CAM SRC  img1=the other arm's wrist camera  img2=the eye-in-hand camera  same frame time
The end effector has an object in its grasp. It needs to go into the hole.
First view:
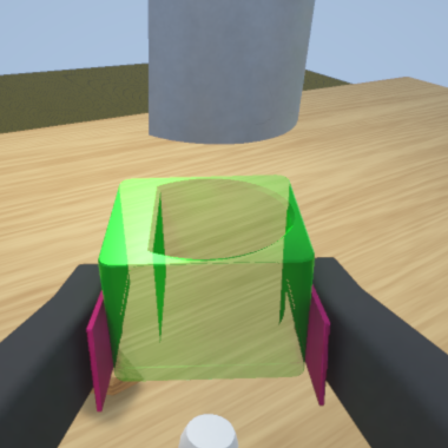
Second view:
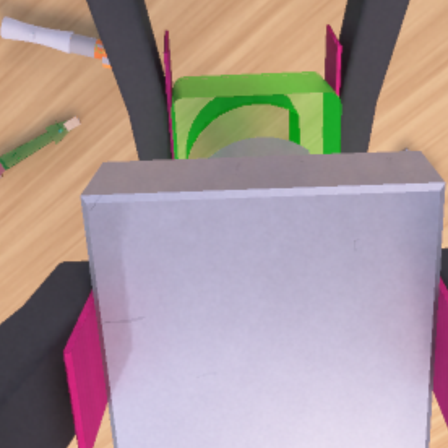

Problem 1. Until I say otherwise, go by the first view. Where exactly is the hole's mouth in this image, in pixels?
[205, 213]
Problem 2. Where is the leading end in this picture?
[205, 110]
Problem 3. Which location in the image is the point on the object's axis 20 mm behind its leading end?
[210, 12]
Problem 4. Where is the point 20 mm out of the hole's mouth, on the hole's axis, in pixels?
[202, 131]
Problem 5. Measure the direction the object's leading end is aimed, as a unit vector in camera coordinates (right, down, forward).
[-0.05, 0.83, 0.56]
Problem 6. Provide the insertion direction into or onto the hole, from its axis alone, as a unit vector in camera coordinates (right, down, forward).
[0.03, 0.84, 0.54]
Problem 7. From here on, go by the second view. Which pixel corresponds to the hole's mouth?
[258, 178]
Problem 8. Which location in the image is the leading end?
[263, 216]
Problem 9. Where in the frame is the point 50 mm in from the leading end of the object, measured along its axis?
[266, 299]
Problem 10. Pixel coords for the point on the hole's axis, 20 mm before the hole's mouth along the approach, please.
[265, 201]
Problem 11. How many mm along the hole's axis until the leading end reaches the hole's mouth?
23.9 mm
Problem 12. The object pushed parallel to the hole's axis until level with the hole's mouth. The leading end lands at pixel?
[256, 187]
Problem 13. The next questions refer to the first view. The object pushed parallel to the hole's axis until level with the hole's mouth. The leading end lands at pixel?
[208, 208]
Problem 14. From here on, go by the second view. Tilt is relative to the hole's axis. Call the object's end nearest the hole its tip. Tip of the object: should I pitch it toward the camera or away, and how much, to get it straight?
Toward, 2.3°
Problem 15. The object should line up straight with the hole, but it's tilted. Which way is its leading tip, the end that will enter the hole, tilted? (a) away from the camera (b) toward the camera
a
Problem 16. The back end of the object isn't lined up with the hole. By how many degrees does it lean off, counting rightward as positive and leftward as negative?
-3.9°
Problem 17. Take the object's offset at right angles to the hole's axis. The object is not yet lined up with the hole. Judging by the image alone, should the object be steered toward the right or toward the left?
Toward the right
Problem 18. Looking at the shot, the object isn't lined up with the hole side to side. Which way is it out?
Left
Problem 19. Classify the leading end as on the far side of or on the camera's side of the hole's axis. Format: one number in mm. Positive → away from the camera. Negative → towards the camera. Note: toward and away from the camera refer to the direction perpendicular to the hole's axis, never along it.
2.3
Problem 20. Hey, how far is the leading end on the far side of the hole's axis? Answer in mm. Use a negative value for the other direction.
2.3
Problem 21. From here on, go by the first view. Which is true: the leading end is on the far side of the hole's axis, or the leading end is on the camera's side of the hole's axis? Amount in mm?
far side, 2.5 mm
